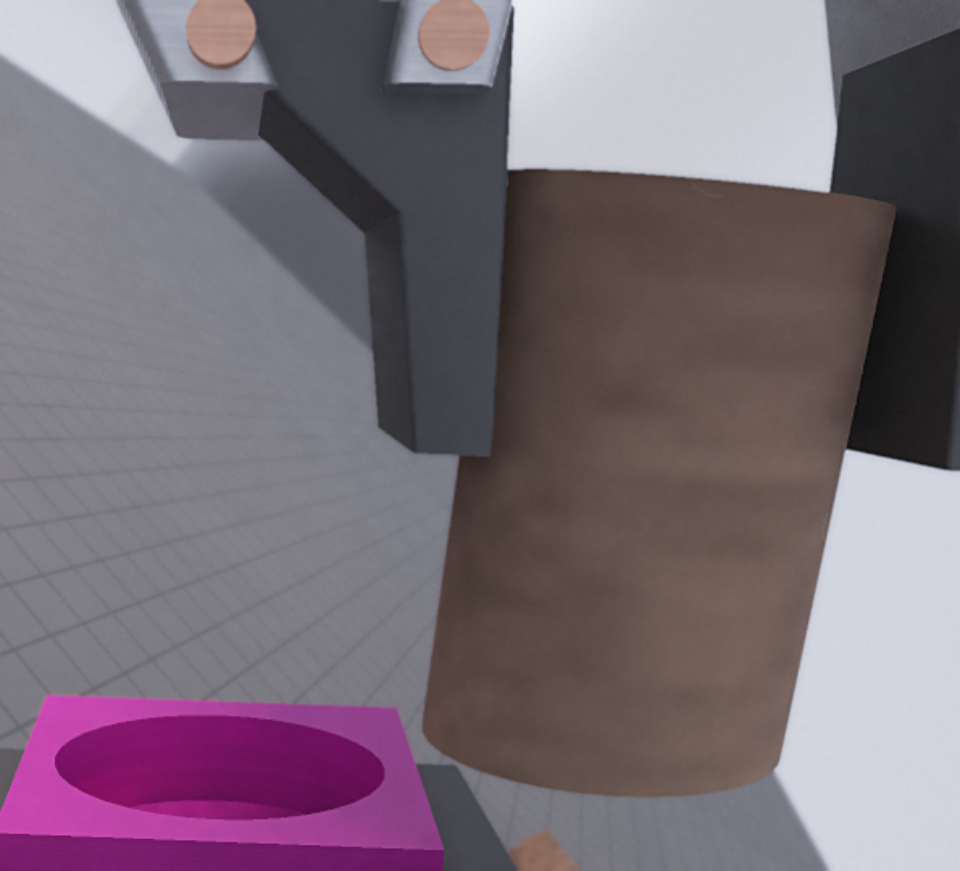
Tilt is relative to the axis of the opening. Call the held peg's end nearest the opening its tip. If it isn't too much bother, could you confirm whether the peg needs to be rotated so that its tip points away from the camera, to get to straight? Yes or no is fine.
Yes
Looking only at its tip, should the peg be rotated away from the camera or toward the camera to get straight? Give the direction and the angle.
Away from the camera, 2°
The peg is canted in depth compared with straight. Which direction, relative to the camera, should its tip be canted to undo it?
Away from the camera
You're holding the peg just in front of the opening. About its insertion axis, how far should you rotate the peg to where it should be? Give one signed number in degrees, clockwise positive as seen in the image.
+16°
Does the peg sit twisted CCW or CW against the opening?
It sits twisted 16° CCW.
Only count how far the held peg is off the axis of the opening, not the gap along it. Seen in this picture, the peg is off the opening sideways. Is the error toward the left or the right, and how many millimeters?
Toward the right, 33.7 mm
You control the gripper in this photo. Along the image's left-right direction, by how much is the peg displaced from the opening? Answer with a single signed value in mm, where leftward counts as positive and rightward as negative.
-33.7 mm
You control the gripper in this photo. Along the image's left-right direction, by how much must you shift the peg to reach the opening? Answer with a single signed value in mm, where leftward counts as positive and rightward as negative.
+33.7 mm
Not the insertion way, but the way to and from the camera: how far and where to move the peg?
5.0 mm farther from the camera
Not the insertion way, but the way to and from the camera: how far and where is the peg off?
5.0 mm too close to the camera
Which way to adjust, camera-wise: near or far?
Far.
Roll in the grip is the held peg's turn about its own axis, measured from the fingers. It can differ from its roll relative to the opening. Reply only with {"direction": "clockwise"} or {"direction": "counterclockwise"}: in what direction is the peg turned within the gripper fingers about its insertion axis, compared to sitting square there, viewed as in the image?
{"direction": "counterclockwise"}
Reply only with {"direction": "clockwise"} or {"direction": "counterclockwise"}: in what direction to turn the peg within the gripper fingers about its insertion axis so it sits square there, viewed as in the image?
{"direction": "clockwise"}
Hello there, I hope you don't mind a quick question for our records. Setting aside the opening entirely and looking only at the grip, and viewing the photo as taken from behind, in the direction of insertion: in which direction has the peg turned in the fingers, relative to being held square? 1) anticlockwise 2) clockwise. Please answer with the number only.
1
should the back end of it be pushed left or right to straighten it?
left
